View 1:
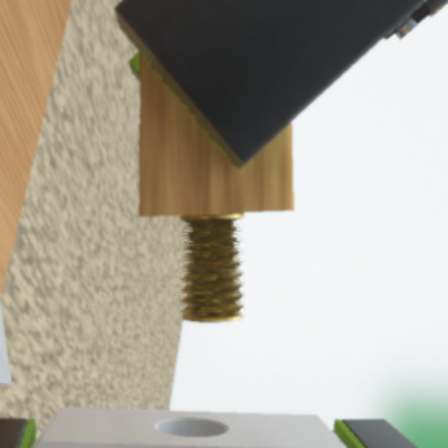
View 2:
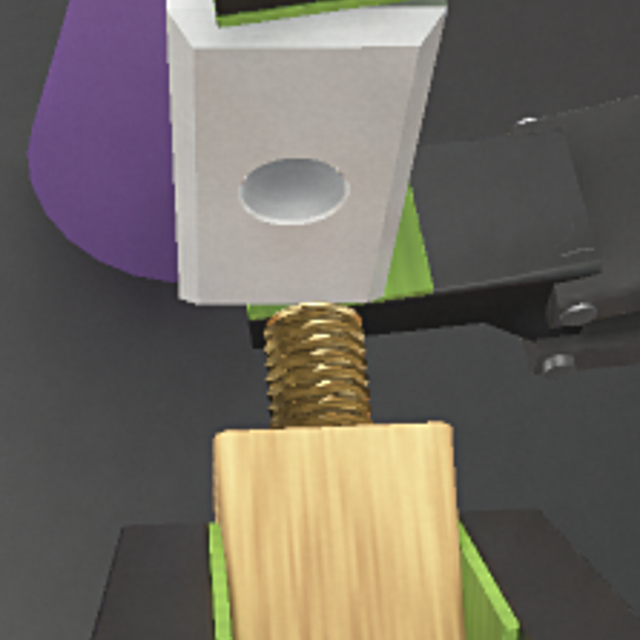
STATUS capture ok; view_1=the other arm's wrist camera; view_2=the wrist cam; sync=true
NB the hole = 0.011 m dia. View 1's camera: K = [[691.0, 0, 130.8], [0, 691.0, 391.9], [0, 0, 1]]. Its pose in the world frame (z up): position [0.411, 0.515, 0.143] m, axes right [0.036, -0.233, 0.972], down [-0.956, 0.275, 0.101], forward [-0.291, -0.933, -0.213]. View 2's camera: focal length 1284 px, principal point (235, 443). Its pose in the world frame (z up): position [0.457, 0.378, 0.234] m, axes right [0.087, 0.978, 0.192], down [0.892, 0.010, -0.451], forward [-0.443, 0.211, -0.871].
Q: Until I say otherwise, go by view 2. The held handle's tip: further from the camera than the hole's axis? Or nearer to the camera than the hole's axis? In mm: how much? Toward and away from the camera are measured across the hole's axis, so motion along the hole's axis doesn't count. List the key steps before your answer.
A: View 2: tip at (313, 323), hole at (293, 193)
View 1: tip at (212, 318), hole at (192, 426)
Let g be the gap along the axis, d the offset away from view 2's camera, and s the offset to the right in view 2
s ≈ 1.3 mm
In view 2 it looks 12.7 mm out along the axis: 0.81 g + 0.59 d = 12.7
In view 1 it looks 2.5 mm across the axis (right is positive): -0.99 d + 0.13 s = 2.5
Solving: g = 17.4 mm, d = -2.4 mm
So: nearer, 2.4 mm
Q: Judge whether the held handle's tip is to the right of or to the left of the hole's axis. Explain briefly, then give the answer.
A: Tip at (313, 323), hole at (293, 193)
Gap along the axis ≈ 17.4 mm
Pushed straight in, it lands at (305, 178)
Its miss has a component of 12.7 px to the right
Scale that way ≈ 9.55 px/mm
Offset = 12.7 / 9.55 = 1.3 mm
So: right
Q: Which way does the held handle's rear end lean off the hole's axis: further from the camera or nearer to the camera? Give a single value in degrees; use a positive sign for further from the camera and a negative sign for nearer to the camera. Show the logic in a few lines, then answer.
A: If it were straight, the held handle would be seen about 60° from end-on
It's seen about 63° from end-on
Its rear end leans 63 - 60 = 3° further from the camera, so its tip points nearer to the camera
So: 3
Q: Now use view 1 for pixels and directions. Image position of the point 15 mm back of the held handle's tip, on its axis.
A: (212, 216)
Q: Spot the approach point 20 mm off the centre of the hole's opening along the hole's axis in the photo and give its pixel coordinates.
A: (196, 300)
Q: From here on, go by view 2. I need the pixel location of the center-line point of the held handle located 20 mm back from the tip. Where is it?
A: (328, 517)
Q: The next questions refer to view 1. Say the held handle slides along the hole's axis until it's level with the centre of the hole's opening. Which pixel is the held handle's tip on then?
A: (208, 429)
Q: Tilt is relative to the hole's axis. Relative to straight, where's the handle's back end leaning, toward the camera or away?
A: It's leaning toward the camera.
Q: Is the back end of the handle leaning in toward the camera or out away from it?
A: toward
